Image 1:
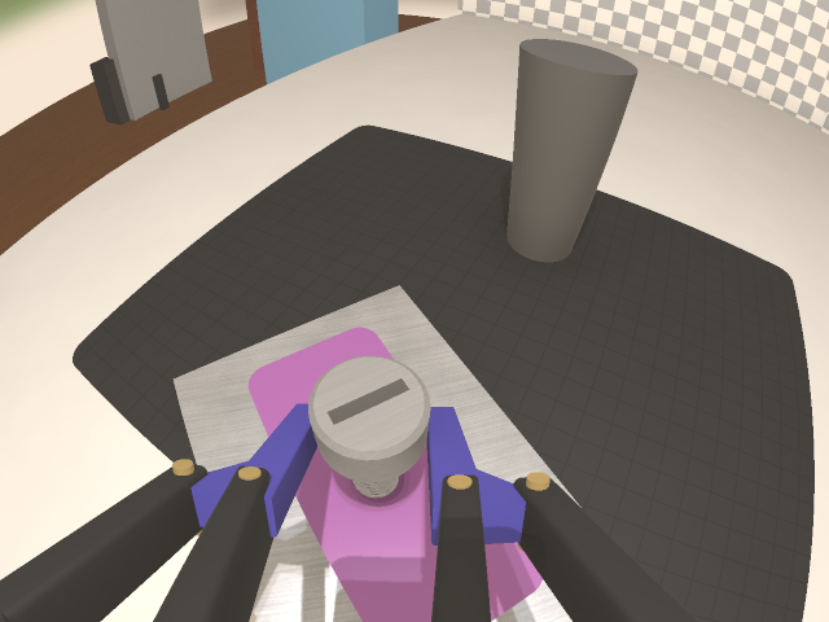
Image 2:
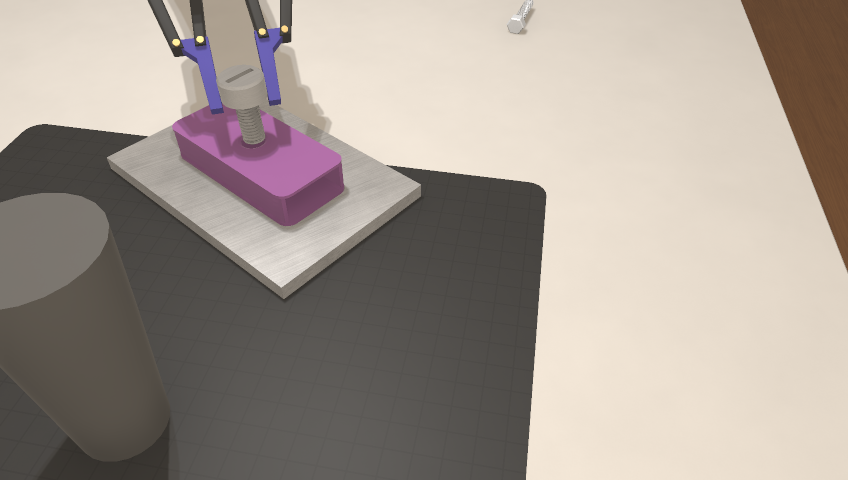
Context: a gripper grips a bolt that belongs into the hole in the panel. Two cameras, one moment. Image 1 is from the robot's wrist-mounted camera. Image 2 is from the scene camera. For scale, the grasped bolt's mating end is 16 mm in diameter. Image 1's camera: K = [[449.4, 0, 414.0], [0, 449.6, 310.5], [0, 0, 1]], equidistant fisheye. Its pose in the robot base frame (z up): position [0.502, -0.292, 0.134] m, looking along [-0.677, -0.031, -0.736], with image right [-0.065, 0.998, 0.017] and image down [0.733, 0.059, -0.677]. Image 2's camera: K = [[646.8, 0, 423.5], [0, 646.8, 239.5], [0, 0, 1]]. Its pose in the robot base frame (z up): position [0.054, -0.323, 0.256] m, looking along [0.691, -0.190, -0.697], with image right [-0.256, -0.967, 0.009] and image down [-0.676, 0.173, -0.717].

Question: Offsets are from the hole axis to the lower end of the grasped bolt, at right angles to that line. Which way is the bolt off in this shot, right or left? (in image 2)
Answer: It's off to the right.

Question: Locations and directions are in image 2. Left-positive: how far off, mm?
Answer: -1 mm

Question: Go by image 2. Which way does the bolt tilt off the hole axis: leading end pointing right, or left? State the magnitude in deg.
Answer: 1° right

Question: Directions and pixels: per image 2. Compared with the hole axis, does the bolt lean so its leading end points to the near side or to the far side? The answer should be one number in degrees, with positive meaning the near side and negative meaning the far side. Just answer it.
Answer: -1
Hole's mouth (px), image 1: (379, 478)
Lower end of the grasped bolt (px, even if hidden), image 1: (375, 477)
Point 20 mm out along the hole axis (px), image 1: (376, 454)
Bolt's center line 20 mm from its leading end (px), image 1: (373, 452)
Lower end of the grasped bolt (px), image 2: (254, 138)
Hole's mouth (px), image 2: (253, 139)
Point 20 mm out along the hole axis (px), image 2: (247, 115)
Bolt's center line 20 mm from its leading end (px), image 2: (248, 114)
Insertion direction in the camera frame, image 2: [-0.01, 0.72, 0.70]
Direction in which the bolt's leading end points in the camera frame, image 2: [0.01, 0.71, 0.71]
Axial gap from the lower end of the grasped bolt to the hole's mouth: 1 mm
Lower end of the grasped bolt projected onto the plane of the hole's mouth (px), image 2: (254, 139)
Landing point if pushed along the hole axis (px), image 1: (376, 478)
